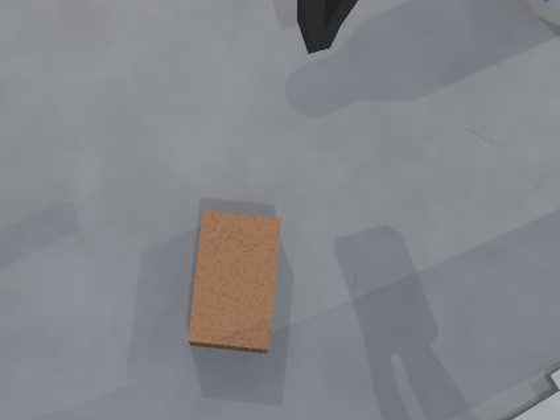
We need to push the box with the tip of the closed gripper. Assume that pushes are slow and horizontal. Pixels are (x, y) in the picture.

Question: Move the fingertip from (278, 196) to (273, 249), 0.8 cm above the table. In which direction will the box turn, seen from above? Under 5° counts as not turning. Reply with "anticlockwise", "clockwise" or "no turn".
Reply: clockwise
